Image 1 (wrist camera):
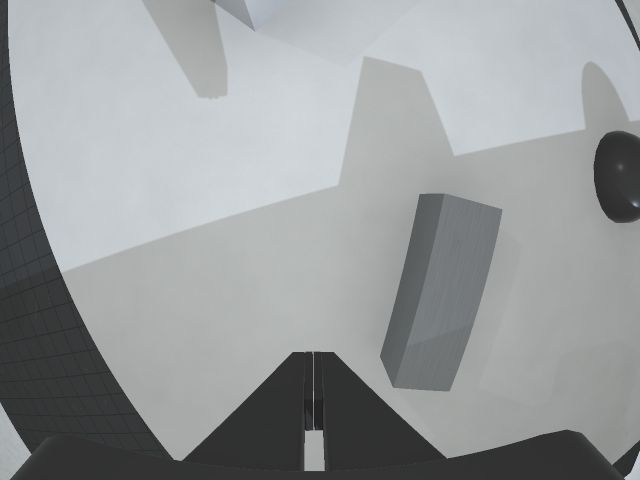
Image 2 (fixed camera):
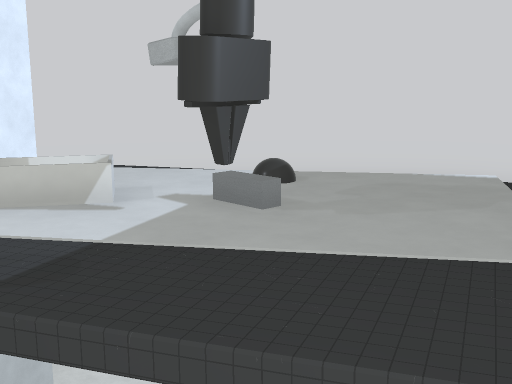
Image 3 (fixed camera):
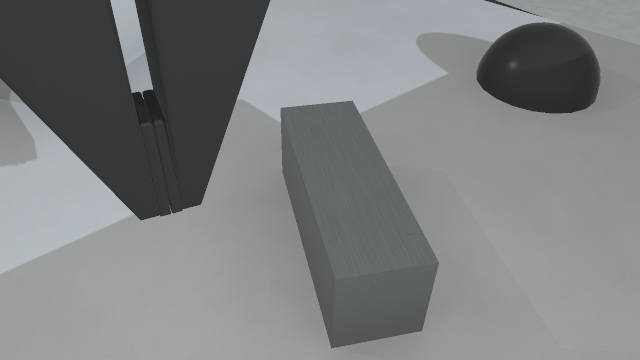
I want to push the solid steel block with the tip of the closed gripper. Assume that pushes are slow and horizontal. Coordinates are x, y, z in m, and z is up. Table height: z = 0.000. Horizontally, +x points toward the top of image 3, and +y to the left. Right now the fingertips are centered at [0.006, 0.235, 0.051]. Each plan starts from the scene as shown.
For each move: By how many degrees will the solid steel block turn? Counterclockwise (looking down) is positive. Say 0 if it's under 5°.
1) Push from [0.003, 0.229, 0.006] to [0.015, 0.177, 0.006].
38
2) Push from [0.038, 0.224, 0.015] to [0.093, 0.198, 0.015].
-24
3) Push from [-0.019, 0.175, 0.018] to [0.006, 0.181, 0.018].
0
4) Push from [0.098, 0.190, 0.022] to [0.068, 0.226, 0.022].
31
